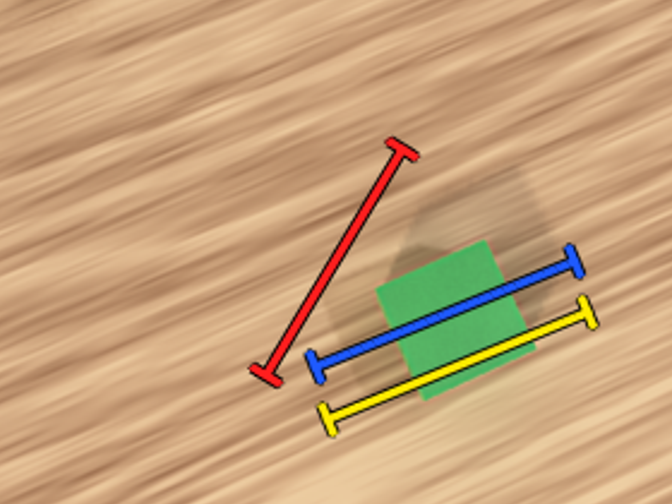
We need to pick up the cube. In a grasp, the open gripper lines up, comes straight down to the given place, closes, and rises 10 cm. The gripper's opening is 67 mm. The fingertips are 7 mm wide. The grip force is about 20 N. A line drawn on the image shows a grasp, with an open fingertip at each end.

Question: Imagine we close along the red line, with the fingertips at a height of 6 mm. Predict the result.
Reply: The fingers miss it, and close on air.
